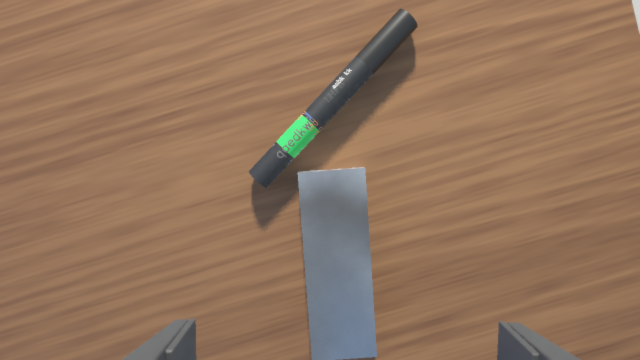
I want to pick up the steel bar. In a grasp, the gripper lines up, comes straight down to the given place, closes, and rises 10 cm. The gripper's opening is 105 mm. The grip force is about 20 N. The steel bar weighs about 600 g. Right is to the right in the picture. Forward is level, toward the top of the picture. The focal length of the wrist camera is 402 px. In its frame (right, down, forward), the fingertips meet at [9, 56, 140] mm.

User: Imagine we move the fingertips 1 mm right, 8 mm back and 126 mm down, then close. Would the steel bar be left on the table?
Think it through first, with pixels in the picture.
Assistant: Open fingertips: [256, 261] and [414, 262]
Their height above the table: 8 mm
Way in: clear.
The fingers overlap it by 6 mm from their tips.
Width at the pads: 43 mm
Once gripped, the pads press on it about 5° from head-on.
Weight: about 600 g
Center of mass: [337, 263], 1 mm horizontally from the middle of where it's gripped
The pads can hold that.
Answer: No.

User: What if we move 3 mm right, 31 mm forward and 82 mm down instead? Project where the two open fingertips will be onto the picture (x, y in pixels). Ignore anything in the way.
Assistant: [246, 214] and [438, 215]

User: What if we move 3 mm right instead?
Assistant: [204, 340] and [504, 342]
